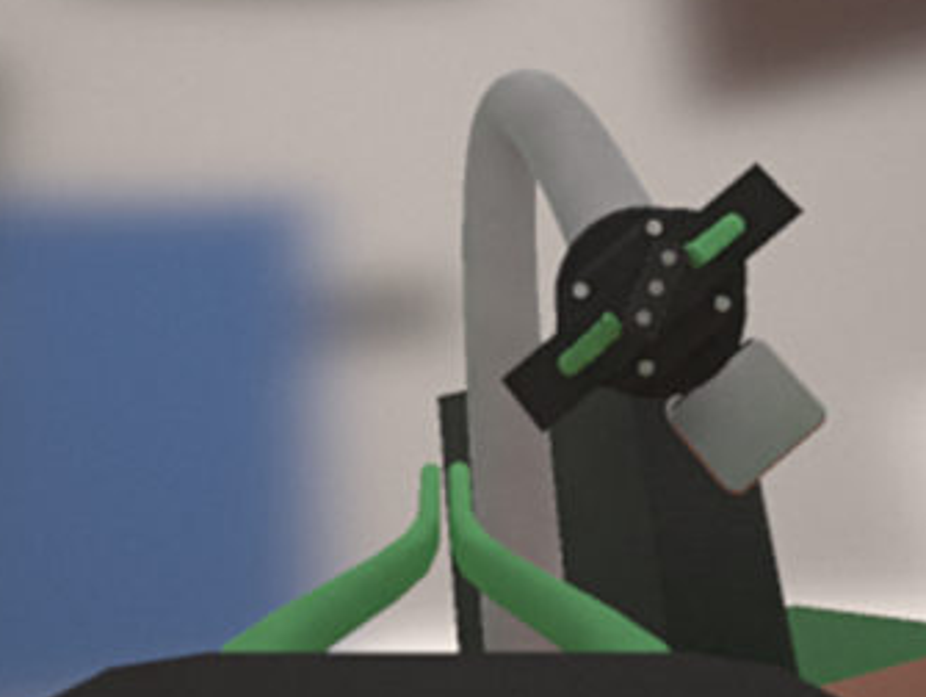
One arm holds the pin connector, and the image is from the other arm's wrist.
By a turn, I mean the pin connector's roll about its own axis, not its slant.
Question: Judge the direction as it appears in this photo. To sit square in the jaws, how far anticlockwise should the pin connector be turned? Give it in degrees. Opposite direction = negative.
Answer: -26

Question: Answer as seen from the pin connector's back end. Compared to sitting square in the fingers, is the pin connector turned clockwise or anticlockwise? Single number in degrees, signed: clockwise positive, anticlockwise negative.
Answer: +26

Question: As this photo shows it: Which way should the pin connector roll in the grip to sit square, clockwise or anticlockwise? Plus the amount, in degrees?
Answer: 26° clockwise
